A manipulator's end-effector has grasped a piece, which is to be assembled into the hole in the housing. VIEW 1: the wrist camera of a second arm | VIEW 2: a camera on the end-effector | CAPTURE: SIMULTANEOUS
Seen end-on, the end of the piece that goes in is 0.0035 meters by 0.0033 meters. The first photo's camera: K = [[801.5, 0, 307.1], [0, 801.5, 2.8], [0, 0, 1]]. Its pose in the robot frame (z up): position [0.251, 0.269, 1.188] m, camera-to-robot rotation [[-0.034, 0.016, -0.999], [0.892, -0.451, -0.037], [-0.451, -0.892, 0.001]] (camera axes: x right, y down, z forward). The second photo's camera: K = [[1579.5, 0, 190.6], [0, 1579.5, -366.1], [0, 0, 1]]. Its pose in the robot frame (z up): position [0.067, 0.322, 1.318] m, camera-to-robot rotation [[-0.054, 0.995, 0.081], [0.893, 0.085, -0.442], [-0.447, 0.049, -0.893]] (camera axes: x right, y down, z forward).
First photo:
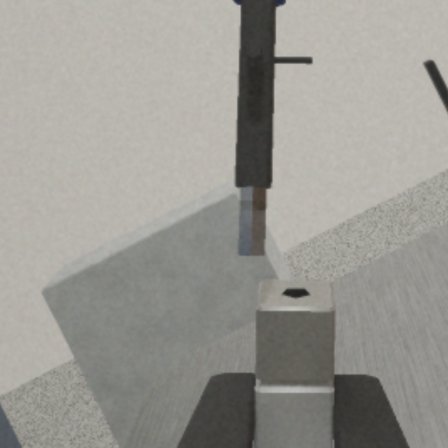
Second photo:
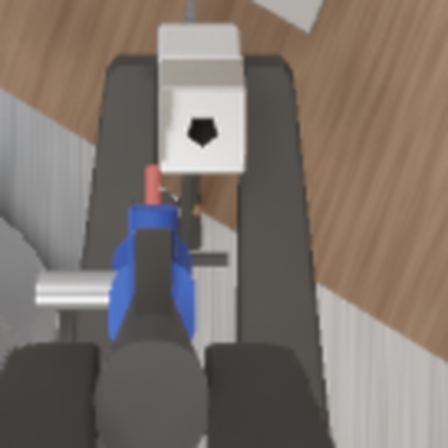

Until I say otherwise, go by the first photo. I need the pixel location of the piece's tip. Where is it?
(251, 255)
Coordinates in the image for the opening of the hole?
(295, 292)
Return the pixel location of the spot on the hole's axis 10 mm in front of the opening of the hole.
(297, 220)
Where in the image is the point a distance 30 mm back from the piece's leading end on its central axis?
(258, 29)
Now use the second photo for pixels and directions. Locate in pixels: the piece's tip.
(152, 215)
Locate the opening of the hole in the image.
(202, 131)
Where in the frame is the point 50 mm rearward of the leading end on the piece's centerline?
(152, 315)
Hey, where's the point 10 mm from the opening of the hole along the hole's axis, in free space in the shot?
(204, 166)
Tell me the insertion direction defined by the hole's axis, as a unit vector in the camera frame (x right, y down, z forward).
[-0.02, -0.08, 1.00]
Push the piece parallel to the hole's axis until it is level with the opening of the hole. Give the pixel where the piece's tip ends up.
(153, 187)
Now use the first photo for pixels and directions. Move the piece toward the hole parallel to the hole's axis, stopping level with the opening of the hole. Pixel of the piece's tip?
(250, 312)
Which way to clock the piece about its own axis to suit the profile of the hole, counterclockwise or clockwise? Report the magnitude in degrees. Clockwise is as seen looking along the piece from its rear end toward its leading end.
Can't tell exactly from this view: probably between 24 degrees clockwise and 4 degrees counterclockwise. A closer look or another angle would help.
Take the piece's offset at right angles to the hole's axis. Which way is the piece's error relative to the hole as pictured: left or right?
Left
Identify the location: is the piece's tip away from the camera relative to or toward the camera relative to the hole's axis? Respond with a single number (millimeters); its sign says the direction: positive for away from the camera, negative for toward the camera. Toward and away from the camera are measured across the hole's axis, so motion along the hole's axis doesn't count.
-6.8
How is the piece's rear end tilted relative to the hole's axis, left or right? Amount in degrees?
Right, 1 degree
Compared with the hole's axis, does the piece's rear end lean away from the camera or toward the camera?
Away
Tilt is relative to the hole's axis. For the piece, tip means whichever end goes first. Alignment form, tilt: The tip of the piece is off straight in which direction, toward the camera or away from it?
The tip is off straight by 16° toward the camera.
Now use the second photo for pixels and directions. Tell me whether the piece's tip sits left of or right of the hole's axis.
Left
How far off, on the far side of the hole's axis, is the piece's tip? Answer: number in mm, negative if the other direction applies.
6.7
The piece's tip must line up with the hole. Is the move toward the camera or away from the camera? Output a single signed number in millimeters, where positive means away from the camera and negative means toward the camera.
-6.7
